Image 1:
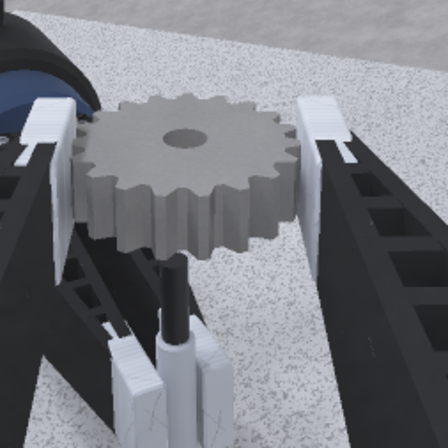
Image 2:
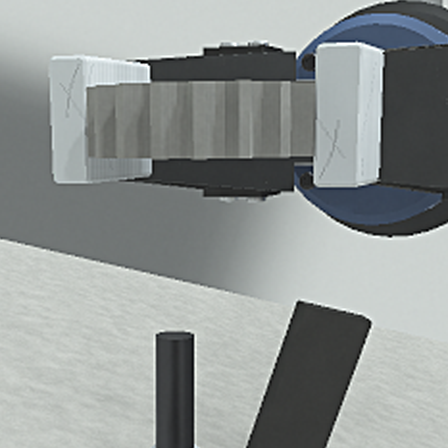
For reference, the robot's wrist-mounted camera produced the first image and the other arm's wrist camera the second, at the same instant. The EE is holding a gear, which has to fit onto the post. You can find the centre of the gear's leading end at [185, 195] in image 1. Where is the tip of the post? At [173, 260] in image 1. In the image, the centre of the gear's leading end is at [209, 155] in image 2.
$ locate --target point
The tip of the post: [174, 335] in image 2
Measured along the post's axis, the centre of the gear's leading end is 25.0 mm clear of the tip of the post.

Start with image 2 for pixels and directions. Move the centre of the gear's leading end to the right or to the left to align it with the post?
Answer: left
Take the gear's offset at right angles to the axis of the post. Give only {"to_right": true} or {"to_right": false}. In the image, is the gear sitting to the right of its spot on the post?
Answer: {"to_right": true}
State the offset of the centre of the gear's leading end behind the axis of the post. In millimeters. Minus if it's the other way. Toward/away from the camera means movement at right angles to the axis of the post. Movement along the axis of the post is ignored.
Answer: 19.5
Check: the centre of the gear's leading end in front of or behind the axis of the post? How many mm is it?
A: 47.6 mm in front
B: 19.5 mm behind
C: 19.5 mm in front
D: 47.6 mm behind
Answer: B
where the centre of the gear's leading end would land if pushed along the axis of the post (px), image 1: [187, 323]
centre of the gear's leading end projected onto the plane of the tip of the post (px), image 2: [208, 308]
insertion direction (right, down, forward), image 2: [0.00, 0.97, 0.24]
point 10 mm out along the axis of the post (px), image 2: [174, 267]
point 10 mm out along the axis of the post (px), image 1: [172, 214]
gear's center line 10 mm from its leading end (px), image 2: [209, 90]
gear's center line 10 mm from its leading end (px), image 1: [185, 141]
